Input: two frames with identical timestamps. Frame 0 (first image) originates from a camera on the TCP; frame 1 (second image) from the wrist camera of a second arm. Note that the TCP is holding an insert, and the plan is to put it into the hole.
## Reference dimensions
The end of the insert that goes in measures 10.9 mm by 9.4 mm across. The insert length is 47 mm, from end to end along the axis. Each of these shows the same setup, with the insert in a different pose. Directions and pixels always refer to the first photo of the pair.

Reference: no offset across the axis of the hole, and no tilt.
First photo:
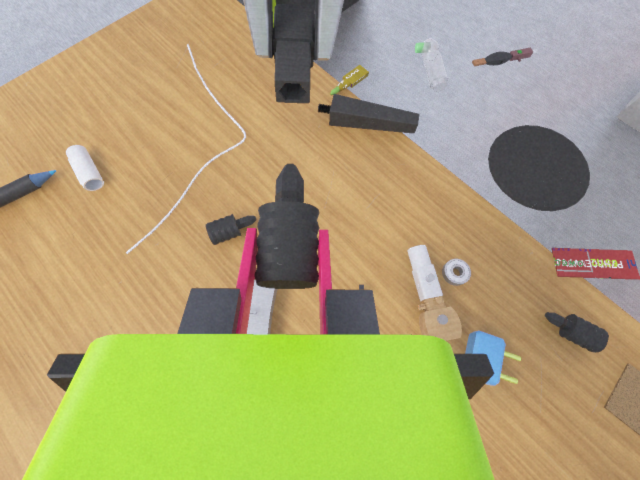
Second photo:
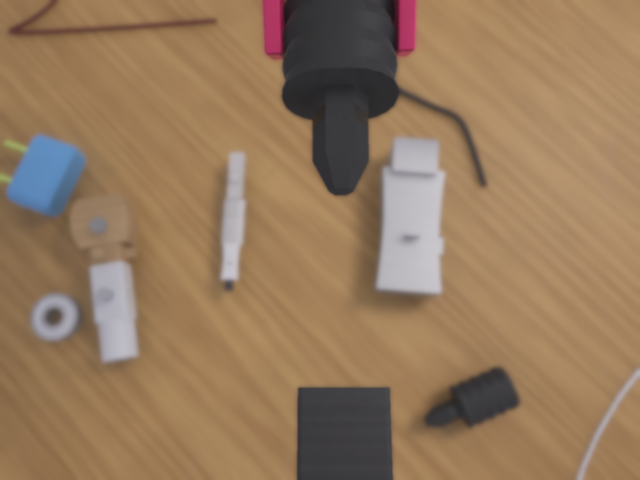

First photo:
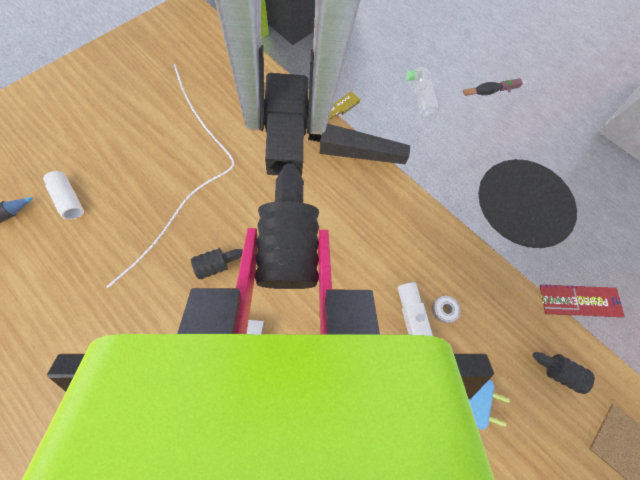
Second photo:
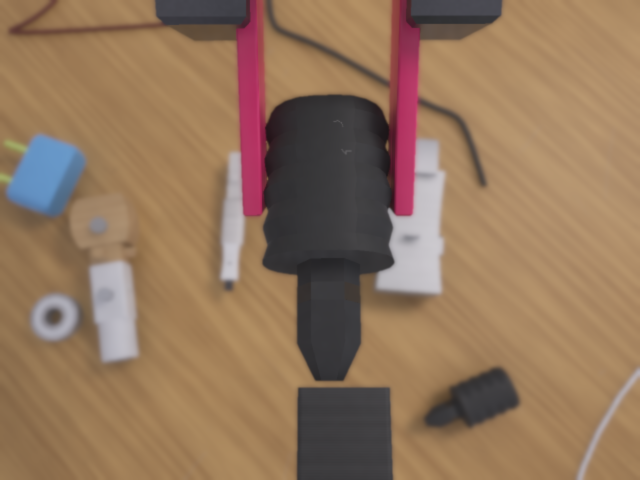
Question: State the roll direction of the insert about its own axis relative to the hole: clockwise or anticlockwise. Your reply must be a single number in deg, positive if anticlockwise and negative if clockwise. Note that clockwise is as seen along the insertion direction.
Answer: 0
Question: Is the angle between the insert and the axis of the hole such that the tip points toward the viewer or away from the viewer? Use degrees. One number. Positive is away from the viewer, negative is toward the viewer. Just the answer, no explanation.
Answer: 0
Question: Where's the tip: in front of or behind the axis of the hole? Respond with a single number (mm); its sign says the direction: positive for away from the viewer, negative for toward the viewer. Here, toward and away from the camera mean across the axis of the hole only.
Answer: -3
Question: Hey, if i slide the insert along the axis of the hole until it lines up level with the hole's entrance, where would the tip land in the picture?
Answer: (290, 164)
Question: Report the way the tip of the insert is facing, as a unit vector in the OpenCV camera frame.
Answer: [0.00, -0.96, 0.29]

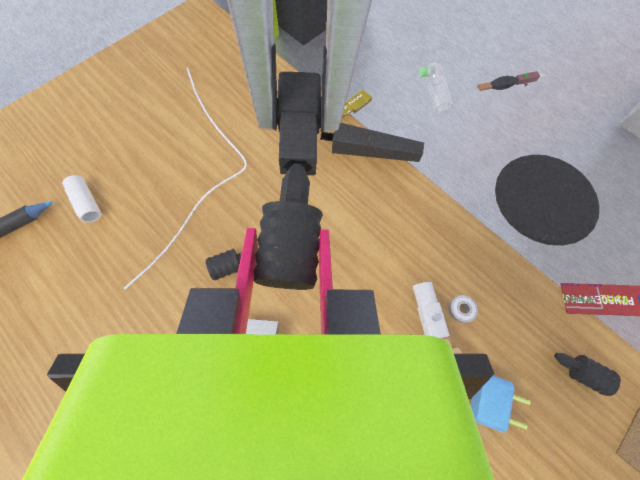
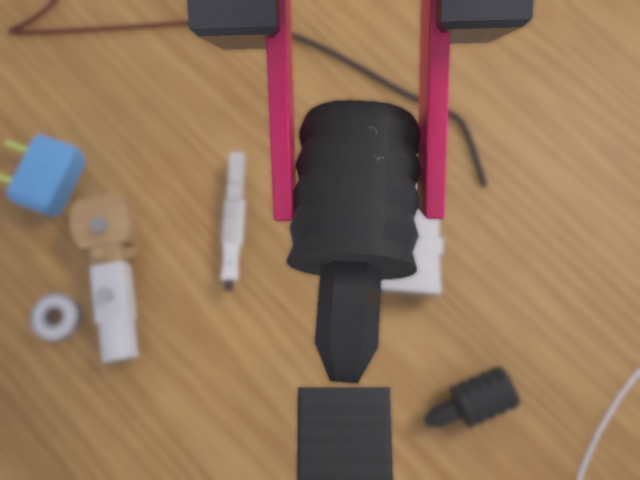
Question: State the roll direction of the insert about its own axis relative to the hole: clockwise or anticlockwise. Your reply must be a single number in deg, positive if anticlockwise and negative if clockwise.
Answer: 0
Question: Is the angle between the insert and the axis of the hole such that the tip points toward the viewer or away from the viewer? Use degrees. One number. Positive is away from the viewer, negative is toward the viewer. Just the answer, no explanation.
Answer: 0
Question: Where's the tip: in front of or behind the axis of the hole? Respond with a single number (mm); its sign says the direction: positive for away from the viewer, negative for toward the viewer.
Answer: -2
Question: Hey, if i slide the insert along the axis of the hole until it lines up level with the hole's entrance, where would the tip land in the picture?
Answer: (297, 164)
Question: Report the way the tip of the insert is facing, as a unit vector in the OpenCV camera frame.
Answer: [0.08, -0.95, 0.29]

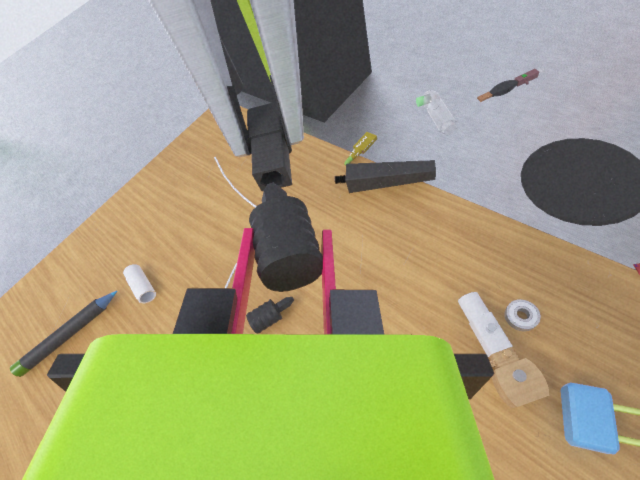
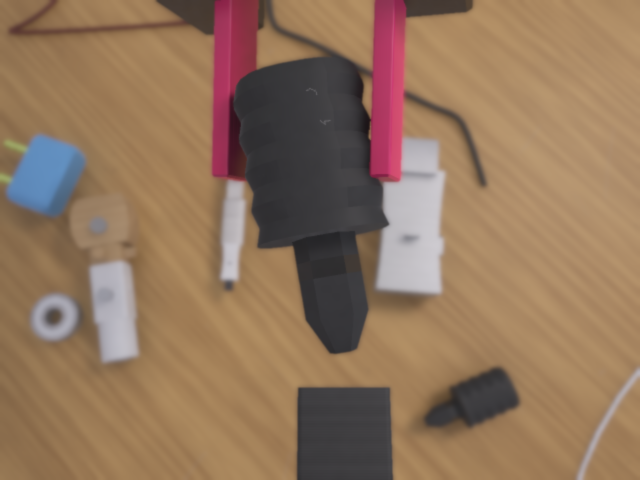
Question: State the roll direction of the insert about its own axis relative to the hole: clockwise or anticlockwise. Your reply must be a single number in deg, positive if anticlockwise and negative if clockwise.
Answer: 0
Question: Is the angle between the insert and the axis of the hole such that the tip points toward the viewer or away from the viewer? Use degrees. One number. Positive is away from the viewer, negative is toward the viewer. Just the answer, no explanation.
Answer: 13
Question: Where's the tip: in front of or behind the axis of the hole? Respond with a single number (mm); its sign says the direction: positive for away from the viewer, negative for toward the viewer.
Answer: -2
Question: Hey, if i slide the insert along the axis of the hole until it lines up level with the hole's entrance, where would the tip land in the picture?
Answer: (271, 176)
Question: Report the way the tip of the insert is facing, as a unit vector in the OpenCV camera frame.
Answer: [-0.24, -0.72, 0.65]
